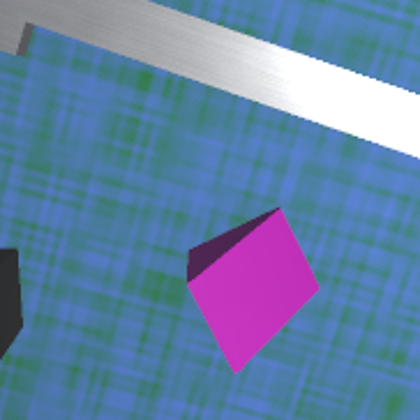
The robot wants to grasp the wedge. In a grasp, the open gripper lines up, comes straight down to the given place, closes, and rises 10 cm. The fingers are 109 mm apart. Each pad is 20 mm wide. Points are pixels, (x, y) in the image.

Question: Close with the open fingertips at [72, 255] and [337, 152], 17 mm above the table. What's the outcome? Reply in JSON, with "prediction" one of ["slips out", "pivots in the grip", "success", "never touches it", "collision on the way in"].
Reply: {"prediction": "never touches it"}
